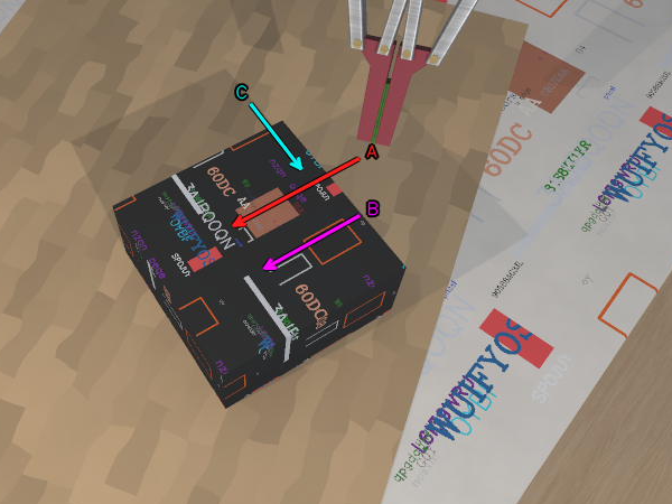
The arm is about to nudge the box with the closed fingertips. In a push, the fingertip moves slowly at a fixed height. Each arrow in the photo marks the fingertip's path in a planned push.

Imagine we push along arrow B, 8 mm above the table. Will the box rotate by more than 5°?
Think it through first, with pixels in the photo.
The push goes from [358, 216] to [265, 268].
In the photo, it goes mostly left.
The center of mass is at [255, 259]. Projected to the push's height, it's at [255, 274].
The push's line passes through the center of mass.
Pushing left, through the center of mass, slides it with almost no turn.
Answer: No
